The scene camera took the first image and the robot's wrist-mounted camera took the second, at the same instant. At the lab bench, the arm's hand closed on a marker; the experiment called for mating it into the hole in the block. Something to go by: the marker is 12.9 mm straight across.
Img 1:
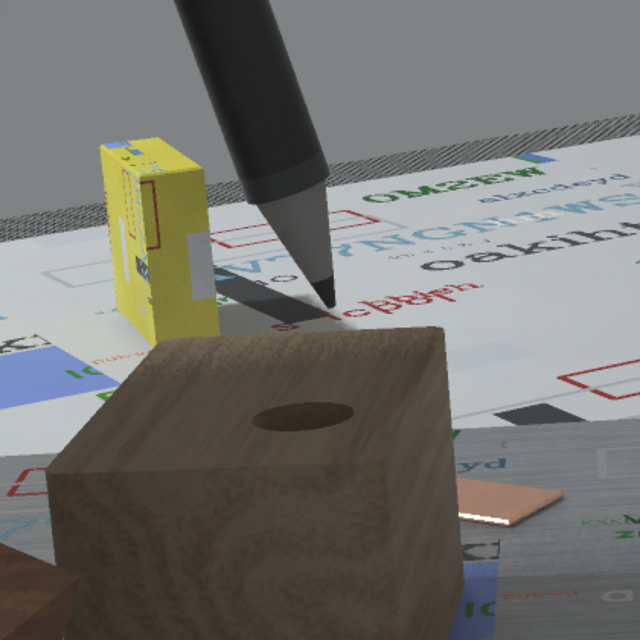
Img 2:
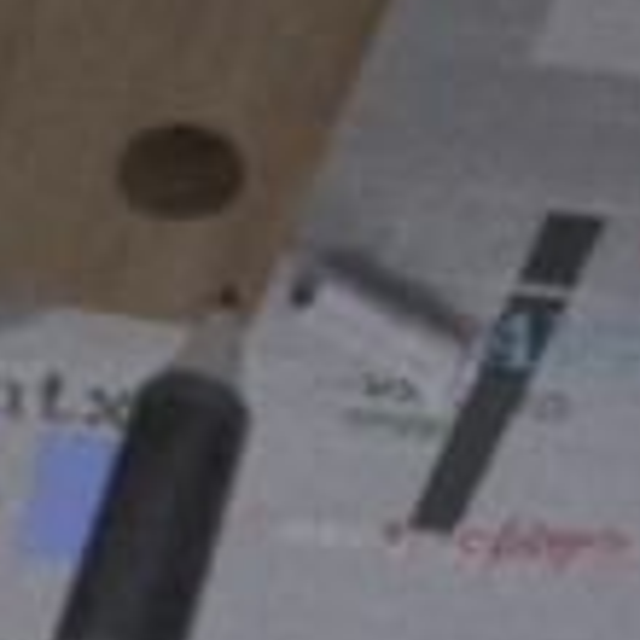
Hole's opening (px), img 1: (303, 416)
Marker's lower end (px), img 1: (331, 307)
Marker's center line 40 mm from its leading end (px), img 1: (240, 52)
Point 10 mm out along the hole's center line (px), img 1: (297, 351)
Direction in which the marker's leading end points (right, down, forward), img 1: [0.33, 0.92, 0.20]
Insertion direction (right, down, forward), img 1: [0.08, 0.98, 0.19]
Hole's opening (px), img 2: (180, 174)
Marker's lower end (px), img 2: (231, 290)
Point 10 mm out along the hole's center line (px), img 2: (181, 233)
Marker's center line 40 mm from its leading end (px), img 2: (144, 567)
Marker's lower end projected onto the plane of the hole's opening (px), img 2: (227, 189)
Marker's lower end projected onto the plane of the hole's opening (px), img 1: (341, 416)
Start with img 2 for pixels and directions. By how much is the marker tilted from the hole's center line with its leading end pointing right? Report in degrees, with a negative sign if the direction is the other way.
14
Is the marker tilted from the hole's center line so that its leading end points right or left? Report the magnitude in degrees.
Right, 14 degrees
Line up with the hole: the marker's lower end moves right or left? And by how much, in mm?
Left, 5 mm
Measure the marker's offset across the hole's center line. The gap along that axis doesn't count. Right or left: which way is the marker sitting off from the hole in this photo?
right
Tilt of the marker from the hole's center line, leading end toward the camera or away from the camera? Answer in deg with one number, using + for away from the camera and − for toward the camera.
1
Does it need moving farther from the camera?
No.
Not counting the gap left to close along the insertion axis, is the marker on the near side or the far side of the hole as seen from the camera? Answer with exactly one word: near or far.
far
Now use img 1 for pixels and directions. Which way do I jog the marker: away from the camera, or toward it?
away
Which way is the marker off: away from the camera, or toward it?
toward
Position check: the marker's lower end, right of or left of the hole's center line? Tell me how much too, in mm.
Right, 6 mm
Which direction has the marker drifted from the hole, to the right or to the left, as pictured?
It has drifted to the right.
